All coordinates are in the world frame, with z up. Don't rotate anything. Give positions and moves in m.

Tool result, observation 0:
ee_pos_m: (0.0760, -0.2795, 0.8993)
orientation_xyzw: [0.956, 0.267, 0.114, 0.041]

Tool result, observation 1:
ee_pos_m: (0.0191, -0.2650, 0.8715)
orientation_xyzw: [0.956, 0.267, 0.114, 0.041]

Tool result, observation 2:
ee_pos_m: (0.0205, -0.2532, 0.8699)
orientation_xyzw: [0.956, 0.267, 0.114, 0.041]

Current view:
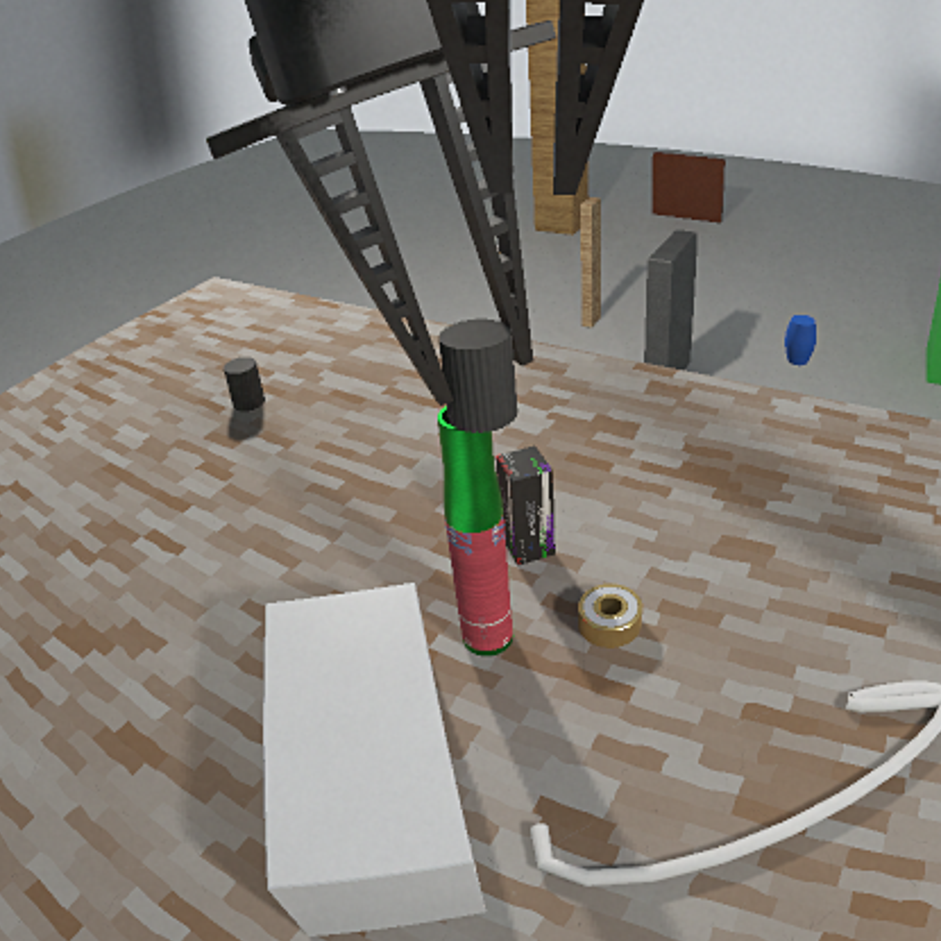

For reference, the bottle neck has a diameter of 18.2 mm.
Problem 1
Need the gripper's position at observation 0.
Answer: (0.0760, -0.2795, 0.8993)

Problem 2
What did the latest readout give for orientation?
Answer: [0.956, 0.267, 0.114, 0.041]

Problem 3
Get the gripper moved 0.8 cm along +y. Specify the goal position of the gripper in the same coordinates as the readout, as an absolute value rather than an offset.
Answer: (0.0205, -0.2452, 0.8699)
